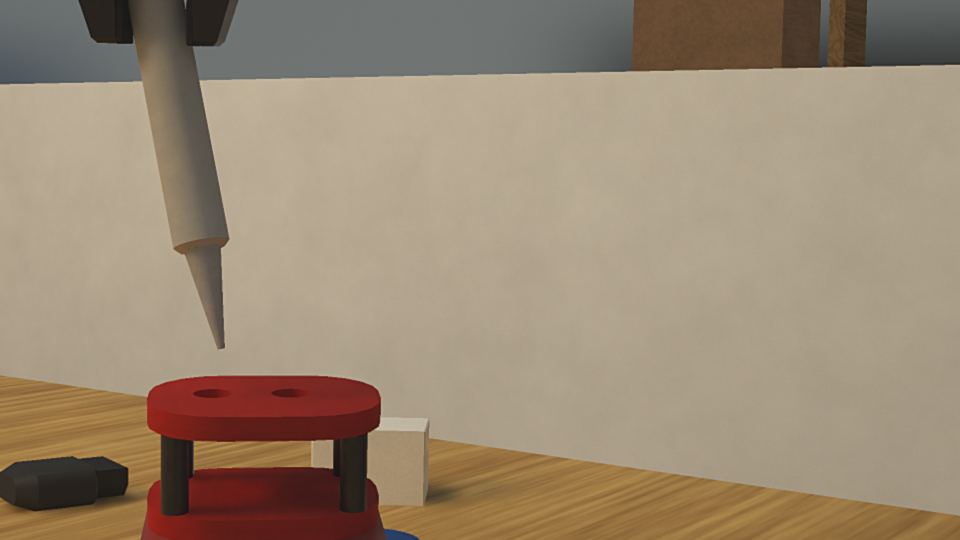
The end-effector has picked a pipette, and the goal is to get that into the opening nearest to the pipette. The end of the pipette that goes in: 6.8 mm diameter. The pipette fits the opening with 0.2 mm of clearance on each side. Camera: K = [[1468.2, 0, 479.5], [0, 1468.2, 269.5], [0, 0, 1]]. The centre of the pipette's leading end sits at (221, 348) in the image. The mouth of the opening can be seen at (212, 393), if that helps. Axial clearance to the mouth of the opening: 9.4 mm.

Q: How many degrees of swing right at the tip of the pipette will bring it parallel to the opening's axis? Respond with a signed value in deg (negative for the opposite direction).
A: -11
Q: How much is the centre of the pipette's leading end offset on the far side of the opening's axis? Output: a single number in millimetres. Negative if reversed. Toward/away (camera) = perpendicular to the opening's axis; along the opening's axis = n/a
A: -4.1
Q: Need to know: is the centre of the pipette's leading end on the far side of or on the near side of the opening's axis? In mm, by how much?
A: 4.1 mm to the near side
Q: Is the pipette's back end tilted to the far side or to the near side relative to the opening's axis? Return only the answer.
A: Far side
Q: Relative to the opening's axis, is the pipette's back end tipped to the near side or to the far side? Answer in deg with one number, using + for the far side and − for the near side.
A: +18
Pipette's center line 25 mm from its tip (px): (196, 217)
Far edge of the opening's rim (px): (212, 389)
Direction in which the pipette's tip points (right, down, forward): [0.21, 0.97, -0.12]
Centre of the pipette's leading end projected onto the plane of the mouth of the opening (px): (220, 398)
